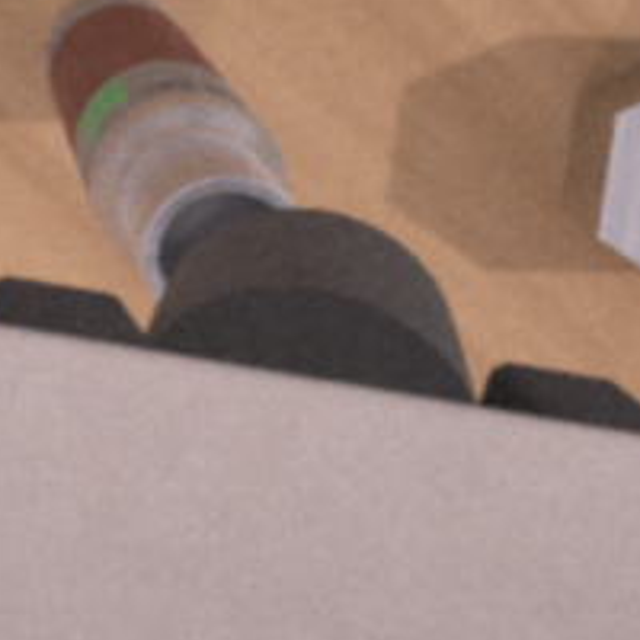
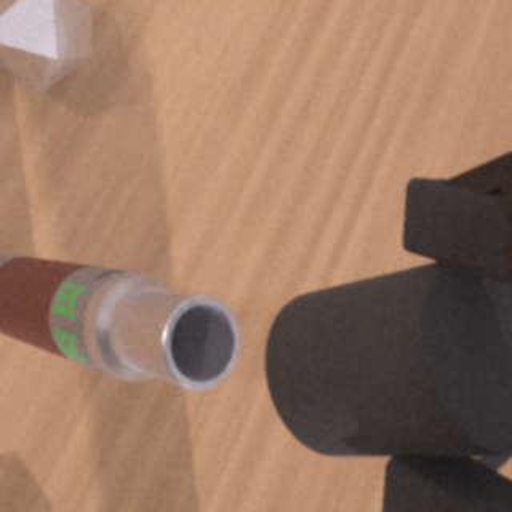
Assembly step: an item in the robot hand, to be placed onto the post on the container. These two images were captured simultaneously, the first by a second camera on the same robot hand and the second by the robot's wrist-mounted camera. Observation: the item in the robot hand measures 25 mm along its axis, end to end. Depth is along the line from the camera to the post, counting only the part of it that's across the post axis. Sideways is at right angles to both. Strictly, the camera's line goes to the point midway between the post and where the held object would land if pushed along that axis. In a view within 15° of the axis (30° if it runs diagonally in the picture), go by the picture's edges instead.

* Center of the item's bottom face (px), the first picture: (301,348)
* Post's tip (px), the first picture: (227,257)
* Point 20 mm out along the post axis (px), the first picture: (275,340)
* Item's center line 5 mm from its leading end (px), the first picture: (300,367)
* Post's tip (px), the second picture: (202,342)
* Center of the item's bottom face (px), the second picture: (326,371)
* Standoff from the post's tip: 26 mm
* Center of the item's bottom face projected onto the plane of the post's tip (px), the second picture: (212,343)
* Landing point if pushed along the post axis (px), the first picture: (234,237)
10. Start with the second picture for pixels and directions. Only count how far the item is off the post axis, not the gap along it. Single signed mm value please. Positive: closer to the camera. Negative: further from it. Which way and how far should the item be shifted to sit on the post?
2
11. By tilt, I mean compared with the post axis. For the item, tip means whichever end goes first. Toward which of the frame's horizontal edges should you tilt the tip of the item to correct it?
Toward the top edge
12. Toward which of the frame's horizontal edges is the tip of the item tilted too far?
Toward the bottom edge
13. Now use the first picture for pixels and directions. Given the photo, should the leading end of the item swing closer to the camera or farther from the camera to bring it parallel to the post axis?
Closer
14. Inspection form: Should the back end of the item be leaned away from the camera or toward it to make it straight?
The back end should be leaned 11° away from the camera.
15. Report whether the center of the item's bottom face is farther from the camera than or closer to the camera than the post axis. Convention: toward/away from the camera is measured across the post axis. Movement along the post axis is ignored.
Closer
